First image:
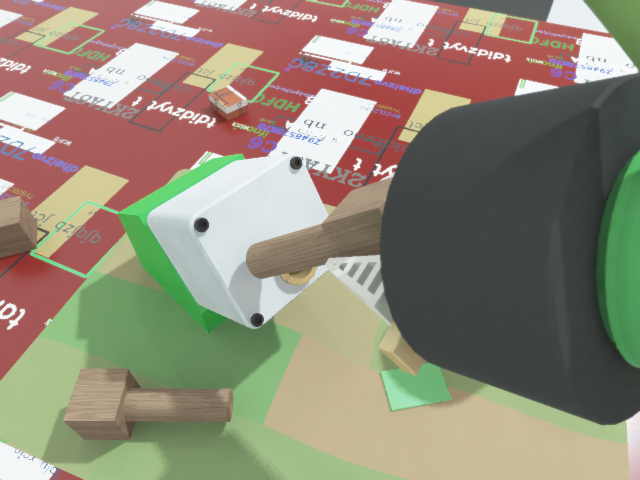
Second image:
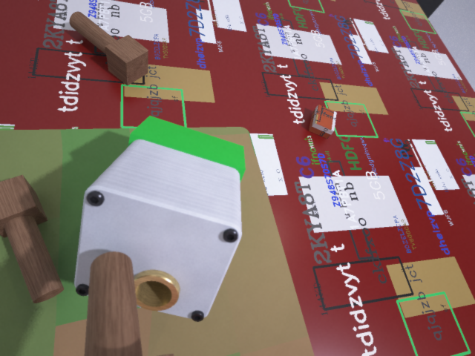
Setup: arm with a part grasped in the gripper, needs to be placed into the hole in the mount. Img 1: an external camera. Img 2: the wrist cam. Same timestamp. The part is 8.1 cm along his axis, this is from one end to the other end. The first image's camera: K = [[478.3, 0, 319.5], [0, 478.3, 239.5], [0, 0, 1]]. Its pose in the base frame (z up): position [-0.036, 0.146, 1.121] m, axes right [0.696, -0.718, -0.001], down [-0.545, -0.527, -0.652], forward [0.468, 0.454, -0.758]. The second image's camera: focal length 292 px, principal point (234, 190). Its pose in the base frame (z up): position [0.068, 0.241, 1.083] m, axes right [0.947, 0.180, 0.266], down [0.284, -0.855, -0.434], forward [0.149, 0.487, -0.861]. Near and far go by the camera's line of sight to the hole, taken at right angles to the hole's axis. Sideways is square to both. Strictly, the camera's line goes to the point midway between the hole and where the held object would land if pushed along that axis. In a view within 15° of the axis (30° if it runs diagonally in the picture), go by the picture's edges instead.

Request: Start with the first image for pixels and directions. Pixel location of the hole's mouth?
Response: (299, 261)

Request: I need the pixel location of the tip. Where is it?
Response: (259, 260)

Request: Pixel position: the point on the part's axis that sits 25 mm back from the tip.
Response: (298, 250)

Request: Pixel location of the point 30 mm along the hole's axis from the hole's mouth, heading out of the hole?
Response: (336, 268)

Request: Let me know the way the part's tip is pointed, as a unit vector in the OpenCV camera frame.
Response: [-0.76, 0.20, 0.62]

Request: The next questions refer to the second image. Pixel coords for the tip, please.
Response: (111, 267)

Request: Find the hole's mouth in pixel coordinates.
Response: (153, 294)

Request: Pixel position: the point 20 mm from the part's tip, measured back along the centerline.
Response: (112, 301)

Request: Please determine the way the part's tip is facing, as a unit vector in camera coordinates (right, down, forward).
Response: [-0.36, -0.45, 0.82]

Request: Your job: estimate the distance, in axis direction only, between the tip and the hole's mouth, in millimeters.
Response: 4.4

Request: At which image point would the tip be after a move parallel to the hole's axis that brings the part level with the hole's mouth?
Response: (115, 260)

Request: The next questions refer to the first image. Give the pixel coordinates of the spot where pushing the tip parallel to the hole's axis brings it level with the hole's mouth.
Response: (255, 259)

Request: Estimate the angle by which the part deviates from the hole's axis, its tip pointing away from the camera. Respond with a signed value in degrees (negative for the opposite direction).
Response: -11

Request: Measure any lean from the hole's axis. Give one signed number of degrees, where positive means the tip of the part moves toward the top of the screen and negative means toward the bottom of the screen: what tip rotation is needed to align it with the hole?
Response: 18

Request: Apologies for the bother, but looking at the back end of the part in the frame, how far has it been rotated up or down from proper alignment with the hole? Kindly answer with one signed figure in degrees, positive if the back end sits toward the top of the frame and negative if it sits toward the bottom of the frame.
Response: +18°

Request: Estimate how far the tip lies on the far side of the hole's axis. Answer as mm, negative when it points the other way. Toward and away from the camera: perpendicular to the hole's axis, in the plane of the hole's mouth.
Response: -25.9

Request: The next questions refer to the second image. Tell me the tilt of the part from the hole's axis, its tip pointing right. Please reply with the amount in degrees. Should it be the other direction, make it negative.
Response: -19
